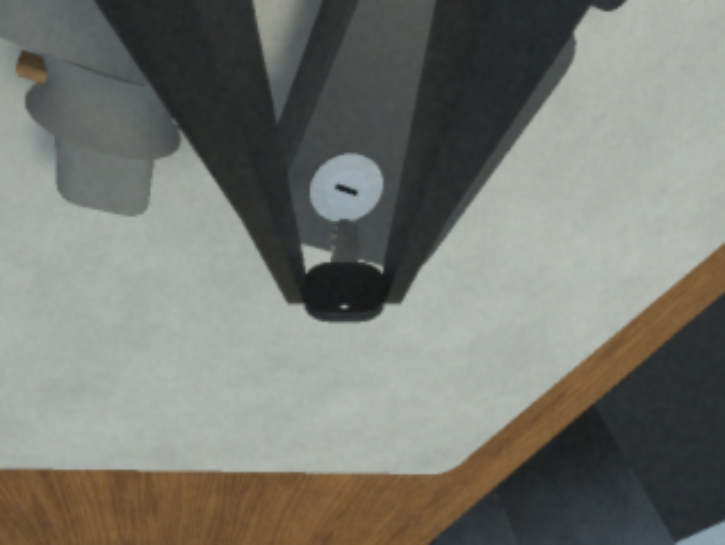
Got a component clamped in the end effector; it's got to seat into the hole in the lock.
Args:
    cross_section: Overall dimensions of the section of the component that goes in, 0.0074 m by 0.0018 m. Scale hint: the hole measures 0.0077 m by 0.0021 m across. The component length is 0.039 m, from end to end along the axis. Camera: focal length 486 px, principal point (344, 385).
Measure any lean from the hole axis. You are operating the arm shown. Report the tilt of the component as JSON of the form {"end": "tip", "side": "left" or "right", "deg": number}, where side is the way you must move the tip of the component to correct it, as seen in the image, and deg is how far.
{"end": "tip", "side": "left", "deg": 9}

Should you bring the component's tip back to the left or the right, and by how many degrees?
The left, 9°

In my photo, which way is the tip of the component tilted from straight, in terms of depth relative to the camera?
Away from the camera

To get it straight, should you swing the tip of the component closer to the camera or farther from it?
closer

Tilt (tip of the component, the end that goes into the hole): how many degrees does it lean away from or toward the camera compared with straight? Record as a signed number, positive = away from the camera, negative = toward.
8°

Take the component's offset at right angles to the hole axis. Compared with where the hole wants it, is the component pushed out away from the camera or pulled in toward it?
Pulled in

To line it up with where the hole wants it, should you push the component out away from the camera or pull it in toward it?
Push out

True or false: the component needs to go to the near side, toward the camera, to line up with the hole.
False

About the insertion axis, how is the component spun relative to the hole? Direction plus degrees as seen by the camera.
CCW 26°

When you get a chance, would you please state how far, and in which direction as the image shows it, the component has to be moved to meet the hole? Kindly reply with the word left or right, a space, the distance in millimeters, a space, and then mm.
right 4 mm

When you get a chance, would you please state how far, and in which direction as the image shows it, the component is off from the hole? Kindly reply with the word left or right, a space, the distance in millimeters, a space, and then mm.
left 4 mm
